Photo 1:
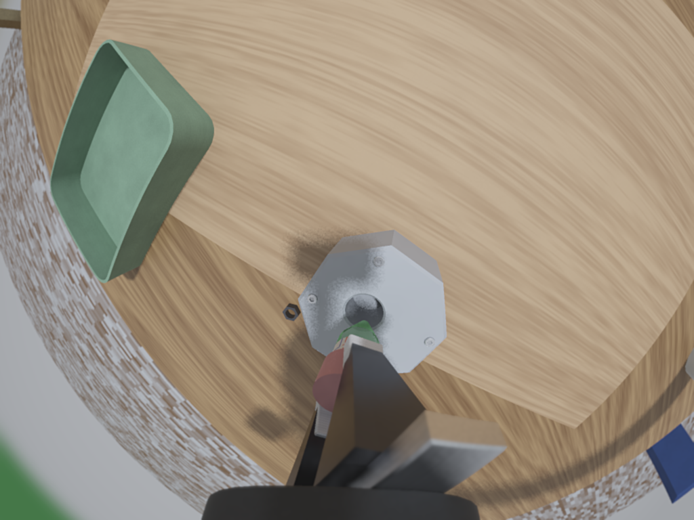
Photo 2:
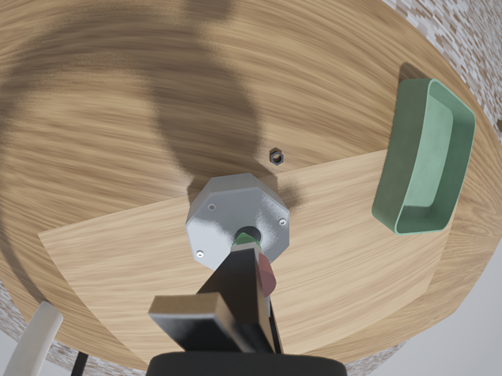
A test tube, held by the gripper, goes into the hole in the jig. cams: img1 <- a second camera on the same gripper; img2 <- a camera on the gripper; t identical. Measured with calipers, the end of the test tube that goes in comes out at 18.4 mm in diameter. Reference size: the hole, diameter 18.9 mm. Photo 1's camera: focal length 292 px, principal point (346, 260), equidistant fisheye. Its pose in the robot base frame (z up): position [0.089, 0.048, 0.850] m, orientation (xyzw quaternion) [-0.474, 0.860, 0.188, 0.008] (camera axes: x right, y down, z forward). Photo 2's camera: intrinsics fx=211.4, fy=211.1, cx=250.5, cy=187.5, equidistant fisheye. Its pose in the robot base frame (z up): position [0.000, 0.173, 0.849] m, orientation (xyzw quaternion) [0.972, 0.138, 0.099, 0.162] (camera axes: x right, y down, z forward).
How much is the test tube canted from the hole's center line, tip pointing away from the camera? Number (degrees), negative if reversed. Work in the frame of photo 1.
-1
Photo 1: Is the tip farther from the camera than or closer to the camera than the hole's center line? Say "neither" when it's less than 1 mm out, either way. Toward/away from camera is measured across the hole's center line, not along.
Farther
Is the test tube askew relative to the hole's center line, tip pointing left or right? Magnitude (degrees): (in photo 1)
0°
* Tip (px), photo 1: (364, 324)
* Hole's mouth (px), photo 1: (363, 313)
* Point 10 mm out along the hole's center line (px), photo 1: (360, 323)
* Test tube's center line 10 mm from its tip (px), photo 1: (360, 335)
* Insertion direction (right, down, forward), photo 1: [0.19, -0.32, 0.93]
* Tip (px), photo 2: (242, 235)
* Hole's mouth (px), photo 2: (248, 238)
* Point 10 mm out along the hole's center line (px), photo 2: (250, 246)
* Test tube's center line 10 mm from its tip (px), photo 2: (244, 243)
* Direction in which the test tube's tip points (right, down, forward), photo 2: [-0.14, -0.32, 0.94]
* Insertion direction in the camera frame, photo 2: [-0.15, -0.34, 0.93]
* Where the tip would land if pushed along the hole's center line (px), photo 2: (242, 234)
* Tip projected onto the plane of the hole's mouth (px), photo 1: (364, 322)
